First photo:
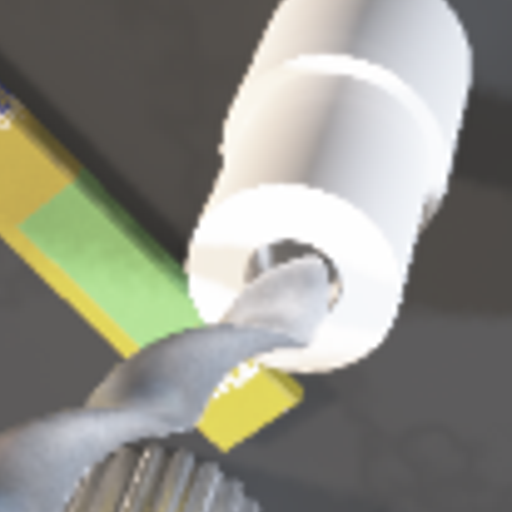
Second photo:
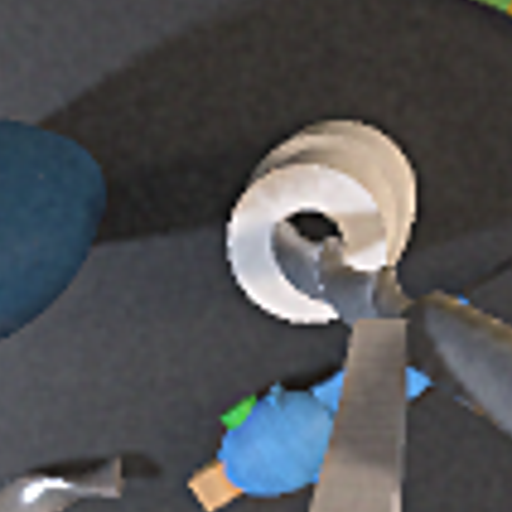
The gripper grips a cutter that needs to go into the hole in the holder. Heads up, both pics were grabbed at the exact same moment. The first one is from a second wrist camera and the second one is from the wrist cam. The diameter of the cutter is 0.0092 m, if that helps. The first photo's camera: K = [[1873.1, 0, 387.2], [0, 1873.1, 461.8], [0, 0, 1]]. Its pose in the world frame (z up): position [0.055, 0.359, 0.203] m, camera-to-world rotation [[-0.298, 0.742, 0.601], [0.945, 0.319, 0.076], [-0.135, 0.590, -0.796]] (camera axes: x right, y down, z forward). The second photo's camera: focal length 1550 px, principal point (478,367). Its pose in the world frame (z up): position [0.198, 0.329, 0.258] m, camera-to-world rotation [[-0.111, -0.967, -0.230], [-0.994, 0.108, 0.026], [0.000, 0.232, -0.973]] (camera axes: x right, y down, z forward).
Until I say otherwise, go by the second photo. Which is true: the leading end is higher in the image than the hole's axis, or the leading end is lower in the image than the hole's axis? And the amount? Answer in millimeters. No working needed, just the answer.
Lower, 0.3 mm
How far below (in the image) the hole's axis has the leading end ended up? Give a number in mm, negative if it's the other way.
0.3
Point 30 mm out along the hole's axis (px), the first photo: (238,442)
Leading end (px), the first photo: (312,294)
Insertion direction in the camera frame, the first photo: [0.14, -0.59, 0.80]
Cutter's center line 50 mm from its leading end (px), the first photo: (31,476)
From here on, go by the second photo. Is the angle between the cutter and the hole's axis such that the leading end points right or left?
Left
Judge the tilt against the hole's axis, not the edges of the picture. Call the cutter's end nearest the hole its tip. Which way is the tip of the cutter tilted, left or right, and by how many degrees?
Left, 22 degrees
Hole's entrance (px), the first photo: (293,281)
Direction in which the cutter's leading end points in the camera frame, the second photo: [-0.37, -0.23, 0.90]
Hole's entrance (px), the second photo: (307,244)
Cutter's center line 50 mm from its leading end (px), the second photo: (402,315)
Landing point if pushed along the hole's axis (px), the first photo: (314,288)
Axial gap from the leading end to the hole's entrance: 1.1 mm
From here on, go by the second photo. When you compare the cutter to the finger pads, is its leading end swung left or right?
Left
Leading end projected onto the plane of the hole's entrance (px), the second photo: (291,246)
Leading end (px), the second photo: (290,247)
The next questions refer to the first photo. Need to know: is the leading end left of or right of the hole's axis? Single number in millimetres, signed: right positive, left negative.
2.5
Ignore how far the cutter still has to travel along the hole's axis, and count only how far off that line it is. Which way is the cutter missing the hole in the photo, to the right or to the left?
It's missing it to the right.
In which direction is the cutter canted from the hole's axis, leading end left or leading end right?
Right
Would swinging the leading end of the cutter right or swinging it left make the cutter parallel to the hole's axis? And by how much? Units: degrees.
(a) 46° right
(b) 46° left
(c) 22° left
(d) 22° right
c
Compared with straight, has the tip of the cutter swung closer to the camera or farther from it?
farther
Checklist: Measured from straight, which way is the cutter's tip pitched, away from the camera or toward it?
The tip is pitched 3° away from the camera.
